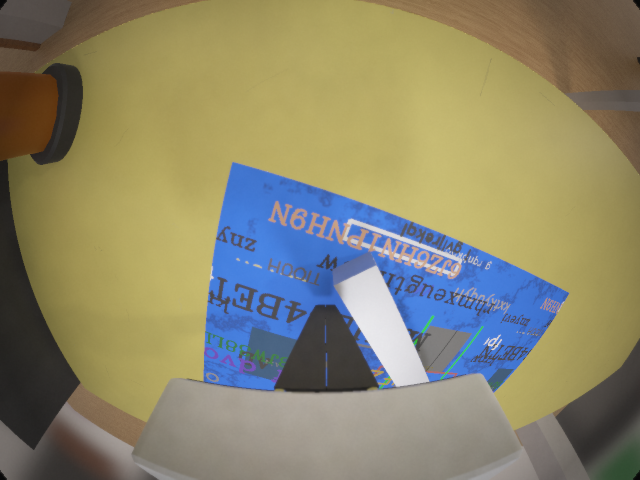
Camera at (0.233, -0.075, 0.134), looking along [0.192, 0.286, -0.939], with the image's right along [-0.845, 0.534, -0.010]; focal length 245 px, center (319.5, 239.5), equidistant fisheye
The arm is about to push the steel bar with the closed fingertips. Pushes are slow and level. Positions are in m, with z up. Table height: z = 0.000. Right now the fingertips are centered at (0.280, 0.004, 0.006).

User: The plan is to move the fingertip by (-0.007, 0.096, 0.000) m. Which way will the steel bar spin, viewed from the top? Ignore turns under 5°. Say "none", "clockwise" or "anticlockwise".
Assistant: none

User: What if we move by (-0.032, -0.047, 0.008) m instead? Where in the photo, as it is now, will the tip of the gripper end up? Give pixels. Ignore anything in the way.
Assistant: (330, 225)

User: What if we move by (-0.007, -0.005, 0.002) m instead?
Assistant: (329, 298)
